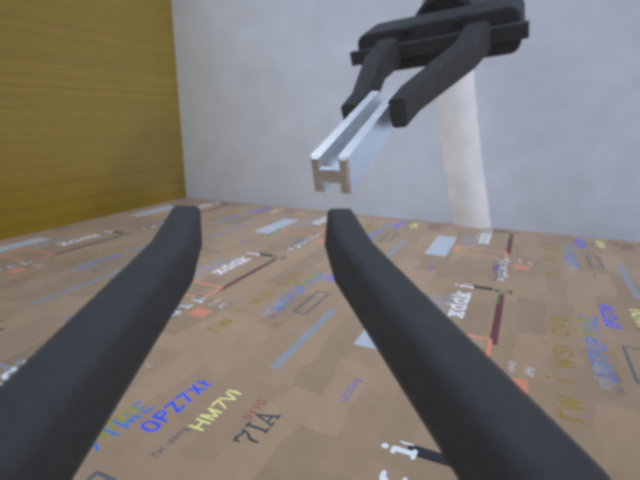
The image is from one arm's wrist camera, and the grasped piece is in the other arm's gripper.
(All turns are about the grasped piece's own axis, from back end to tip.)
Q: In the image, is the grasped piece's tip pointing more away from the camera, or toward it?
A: Toward

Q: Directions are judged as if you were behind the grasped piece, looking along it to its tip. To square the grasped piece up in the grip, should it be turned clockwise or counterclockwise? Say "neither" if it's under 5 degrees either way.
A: Clockwise

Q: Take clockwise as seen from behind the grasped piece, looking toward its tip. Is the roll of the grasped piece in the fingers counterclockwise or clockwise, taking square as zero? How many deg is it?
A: Counterclockwise, 7 degrees

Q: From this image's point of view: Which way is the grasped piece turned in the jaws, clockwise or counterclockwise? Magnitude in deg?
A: Clockwise, 7 degrees
